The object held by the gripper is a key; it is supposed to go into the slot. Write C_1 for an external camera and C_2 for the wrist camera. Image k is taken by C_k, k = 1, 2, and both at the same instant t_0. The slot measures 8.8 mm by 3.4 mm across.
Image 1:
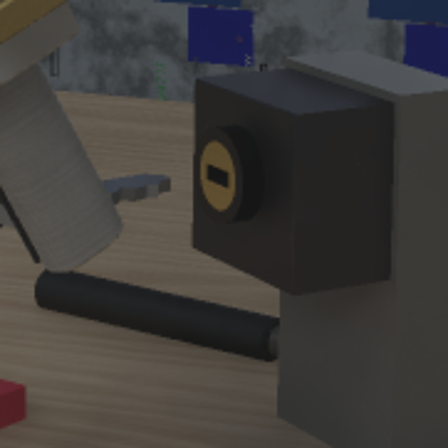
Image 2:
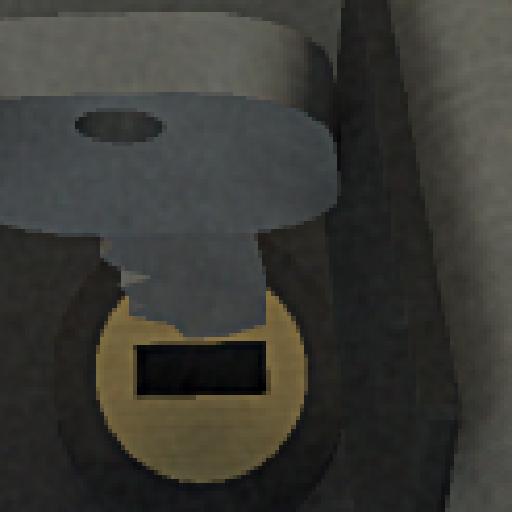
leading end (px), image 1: (167, 183)
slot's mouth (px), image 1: (217, 175)
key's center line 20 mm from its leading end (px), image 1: (83, 197)
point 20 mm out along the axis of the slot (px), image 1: (130, 187)
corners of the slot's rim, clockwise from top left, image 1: (207, 163), (228, 172), (228, 188), (206, 179)
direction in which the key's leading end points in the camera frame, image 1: [0.75, -0.05, 0.66]
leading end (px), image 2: (204, 315)
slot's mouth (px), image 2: (201, 369)
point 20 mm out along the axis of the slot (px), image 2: (204, 276)
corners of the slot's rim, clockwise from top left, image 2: (134, 345), (265, 341), (268, 394), (135, 398)
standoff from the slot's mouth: 12 mm
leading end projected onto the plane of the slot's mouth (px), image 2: (202, 367)
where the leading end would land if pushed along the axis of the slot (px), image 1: (217, 176)
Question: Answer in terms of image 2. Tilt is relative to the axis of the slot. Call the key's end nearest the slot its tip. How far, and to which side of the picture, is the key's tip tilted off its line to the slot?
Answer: 7° to the right
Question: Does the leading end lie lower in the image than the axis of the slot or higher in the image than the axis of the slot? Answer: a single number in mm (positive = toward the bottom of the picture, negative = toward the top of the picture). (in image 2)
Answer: 0
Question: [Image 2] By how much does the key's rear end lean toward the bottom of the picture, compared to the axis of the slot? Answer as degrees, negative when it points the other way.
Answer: 0
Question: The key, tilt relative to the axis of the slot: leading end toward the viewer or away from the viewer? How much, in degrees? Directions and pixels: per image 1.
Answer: 6 deg away
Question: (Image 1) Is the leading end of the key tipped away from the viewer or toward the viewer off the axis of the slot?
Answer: away
